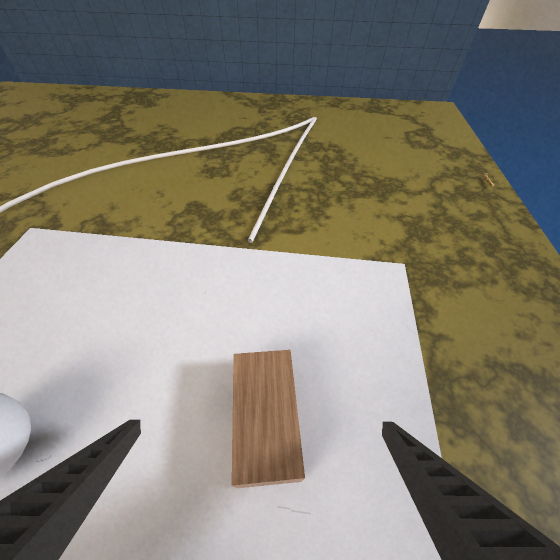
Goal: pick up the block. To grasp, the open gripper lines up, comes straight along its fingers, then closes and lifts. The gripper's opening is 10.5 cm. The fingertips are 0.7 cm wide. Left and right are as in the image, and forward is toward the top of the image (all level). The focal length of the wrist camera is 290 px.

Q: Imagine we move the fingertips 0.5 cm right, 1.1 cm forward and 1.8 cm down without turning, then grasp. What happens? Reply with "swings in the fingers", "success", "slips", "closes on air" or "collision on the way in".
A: success

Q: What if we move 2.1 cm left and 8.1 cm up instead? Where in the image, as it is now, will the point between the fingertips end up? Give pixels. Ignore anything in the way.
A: [146, 344]

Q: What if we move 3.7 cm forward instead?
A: [264, 348]

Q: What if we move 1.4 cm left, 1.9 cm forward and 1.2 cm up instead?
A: [230, 373]
